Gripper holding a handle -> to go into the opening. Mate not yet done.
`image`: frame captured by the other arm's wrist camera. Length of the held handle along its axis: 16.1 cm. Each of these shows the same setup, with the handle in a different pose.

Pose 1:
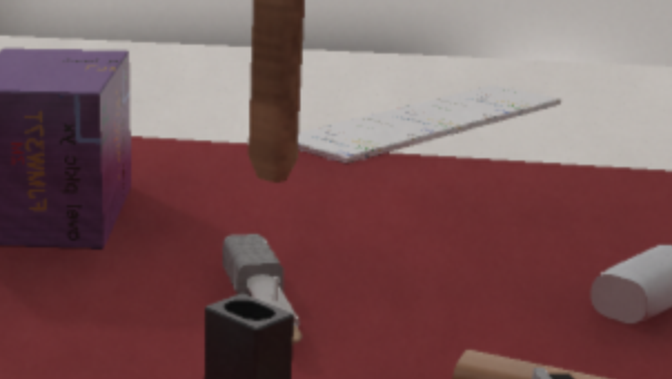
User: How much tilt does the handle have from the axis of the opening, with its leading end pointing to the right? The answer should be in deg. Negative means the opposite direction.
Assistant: 0
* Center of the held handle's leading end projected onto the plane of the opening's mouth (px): (266, 316)
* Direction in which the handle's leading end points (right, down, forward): [0.00, 0.91, 0.41]

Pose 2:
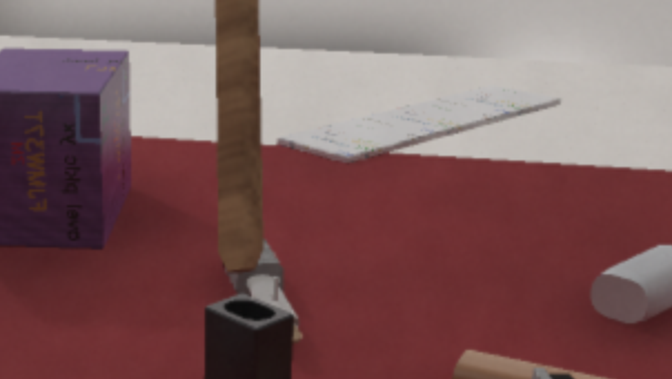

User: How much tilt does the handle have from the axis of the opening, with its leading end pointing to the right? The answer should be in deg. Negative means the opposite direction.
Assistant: 2
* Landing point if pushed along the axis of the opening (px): (240, 304)
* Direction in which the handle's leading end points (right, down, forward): [0.01, 0.99, -0.11]
